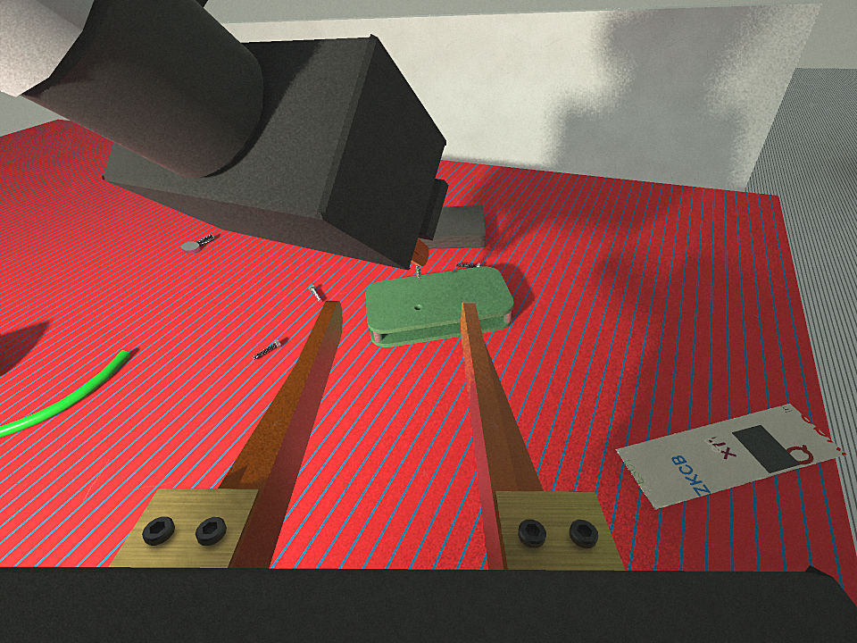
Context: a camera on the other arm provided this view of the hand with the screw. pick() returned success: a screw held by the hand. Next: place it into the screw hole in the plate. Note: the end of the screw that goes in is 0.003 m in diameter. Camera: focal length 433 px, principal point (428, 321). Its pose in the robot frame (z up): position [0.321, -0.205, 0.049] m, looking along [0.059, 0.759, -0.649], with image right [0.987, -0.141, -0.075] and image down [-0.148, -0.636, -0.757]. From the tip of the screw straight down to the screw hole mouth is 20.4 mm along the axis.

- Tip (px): (419, 277)
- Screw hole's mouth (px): (418, 307)
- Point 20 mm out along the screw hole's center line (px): (415, 282)
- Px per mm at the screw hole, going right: 1.5
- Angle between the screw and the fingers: 43.9°
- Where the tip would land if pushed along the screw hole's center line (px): (421, 302)
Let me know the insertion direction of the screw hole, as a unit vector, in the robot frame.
[0.00, 0.00, -1.00]
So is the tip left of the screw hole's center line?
No
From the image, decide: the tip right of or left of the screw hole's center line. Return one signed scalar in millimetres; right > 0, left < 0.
3
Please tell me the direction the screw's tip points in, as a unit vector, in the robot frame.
[0.01, -0.03, -1.00]
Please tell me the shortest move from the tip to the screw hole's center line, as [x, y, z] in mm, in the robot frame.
[-3.1, -4.5, 0.0]
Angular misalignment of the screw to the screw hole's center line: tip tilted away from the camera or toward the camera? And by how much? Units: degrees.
Hard to tell from this view: probably between 12.0° toward and 17.0° away. A closer look or another angle would help.
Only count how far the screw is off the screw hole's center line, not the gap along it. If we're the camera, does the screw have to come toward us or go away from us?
toward us
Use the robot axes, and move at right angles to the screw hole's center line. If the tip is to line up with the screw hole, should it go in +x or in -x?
-x
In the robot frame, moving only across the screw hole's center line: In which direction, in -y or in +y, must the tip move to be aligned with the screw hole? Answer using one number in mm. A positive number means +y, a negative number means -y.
-4
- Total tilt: 1.6°
